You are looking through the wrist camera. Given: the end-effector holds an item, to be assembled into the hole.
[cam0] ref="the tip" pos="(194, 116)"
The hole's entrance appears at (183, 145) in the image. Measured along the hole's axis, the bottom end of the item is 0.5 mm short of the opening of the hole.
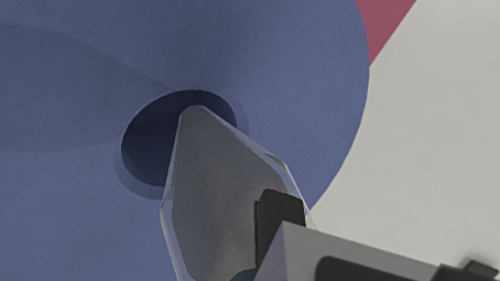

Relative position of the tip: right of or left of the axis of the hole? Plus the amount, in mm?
Right, 4.6 mm

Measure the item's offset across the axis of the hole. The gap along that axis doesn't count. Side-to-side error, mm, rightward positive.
4.6 mm
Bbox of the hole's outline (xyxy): [123, 95, 239, 192]

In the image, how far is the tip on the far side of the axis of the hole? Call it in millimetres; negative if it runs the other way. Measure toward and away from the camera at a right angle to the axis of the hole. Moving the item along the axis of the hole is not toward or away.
-6.2

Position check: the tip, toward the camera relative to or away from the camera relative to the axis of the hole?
Toward
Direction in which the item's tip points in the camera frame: [-0.32, -0.61, 0.72]

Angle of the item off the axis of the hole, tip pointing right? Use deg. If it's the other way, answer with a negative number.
+5
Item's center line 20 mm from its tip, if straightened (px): (229, 182)
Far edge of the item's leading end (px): (198, 125)
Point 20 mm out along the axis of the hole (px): (216, 213)
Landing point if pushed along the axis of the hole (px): (193, 114)

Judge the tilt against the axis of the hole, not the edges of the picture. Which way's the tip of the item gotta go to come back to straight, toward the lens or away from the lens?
Away
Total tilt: 7 degrees
